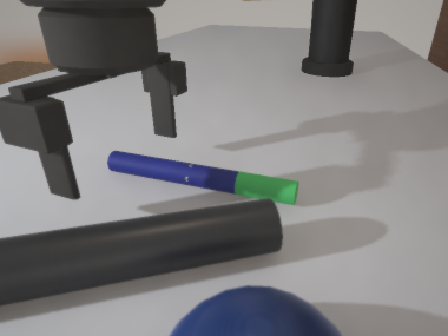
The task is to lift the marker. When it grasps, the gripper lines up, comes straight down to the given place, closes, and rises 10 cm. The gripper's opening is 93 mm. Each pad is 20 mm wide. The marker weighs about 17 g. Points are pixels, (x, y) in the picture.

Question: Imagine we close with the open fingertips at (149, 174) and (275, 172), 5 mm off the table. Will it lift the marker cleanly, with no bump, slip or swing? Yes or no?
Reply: No
